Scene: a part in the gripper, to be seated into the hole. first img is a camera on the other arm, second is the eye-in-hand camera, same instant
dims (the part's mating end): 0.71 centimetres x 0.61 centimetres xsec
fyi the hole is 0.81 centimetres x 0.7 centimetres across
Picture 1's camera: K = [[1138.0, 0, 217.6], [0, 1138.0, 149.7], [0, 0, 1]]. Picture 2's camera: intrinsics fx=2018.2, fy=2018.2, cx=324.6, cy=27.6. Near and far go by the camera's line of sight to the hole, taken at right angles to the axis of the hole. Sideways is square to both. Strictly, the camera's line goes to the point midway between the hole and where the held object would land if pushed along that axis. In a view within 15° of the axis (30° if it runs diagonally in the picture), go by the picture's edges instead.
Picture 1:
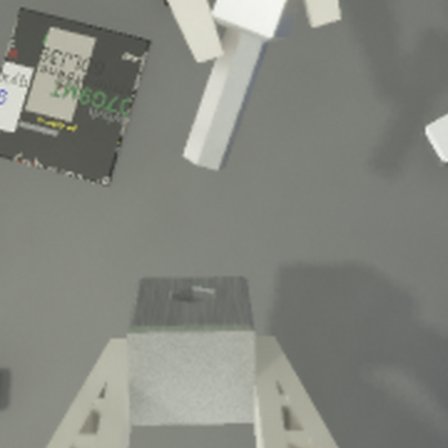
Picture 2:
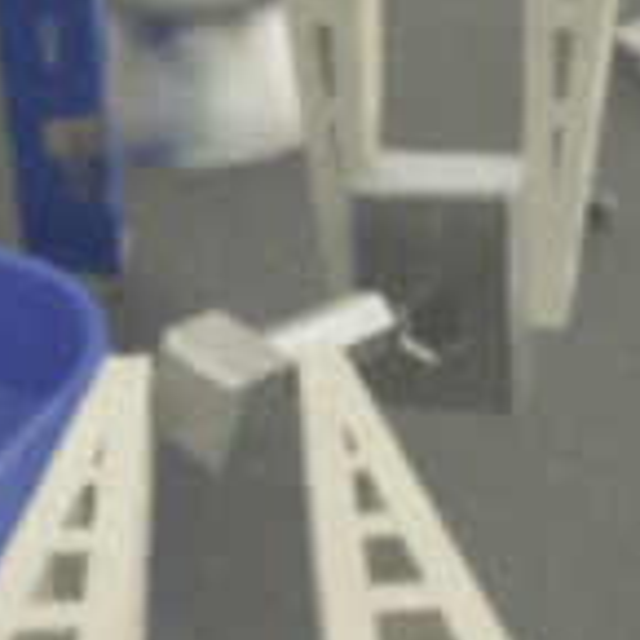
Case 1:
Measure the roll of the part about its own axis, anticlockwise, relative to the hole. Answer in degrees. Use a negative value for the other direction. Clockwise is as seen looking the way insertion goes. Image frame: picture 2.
-20

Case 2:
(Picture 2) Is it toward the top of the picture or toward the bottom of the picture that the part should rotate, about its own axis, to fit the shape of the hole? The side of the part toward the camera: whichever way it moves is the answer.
Up

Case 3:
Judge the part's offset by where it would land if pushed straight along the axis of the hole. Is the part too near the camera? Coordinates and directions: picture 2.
Yes

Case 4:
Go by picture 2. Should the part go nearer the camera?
No

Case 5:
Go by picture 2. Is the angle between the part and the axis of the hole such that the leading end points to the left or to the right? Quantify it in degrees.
Right, 19 degrees

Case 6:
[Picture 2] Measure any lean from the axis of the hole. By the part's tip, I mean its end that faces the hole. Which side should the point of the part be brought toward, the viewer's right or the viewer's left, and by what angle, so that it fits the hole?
The viewer's left, 19°
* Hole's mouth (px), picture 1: (192, 294)
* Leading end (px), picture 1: (204, 161)
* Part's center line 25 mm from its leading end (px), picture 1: (256, 11)
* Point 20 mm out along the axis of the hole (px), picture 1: (190, 178)
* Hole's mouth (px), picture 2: (432, 325)
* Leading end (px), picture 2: (367, 322)
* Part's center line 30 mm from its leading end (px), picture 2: (197, 399)
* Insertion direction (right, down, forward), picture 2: [0.23, -0.20, 0.95]
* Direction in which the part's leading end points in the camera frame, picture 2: [0.54, -0.12, 0.83]
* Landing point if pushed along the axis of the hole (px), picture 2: (411, 251)
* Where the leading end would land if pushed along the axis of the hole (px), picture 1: (206, 311)

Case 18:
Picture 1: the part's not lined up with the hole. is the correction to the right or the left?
to the left

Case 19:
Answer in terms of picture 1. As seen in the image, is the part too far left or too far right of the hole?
Too far right
